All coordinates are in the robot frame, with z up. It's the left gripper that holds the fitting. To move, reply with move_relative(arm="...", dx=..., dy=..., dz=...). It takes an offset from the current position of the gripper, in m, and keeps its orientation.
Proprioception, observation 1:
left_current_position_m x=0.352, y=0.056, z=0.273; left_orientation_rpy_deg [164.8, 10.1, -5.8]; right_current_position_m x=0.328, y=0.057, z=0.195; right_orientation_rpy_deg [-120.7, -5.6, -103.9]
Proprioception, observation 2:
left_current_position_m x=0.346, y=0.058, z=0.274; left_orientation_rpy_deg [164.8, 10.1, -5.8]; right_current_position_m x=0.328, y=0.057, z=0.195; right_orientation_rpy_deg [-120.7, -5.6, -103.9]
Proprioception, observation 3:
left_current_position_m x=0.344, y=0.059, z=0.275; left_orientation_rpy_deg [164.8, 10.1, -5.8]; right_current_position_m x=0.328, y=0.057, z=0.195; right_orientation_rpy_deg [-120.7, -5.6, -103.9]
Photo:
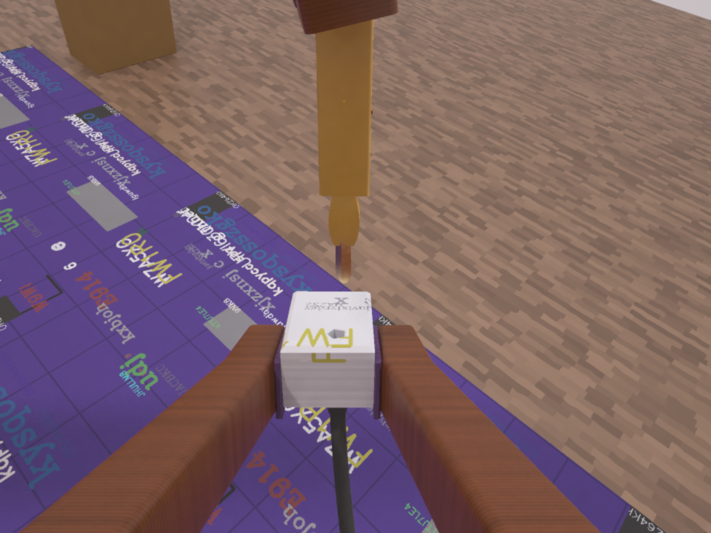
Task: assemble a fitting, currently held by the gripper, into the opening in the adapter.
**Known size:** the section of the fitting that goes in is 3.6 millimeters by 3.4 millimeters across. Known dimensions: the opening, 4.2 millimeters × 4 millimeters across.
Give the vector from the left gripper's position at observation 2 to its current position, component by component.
x=-0.002, y=0.001, z=0.001
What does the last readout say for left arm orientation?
[164.8, 10.1, -5.8]
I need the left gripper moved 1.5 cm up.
move_relative(arm="left", dx=0.000, dy=0.000, dz=0.015)
